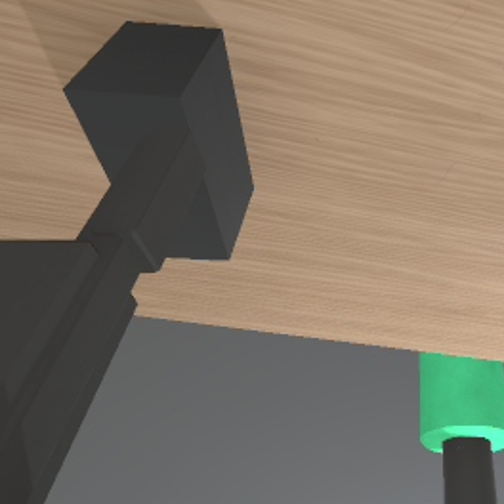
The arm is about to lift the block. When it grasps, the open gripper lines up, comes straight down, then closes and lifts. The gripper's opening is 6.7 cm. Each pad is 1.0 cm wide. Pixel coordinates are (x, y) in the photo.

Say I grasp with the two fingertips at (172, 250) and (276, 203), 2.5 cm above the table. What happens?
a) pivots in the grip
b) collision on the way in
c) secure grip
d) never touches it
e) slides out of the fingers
e
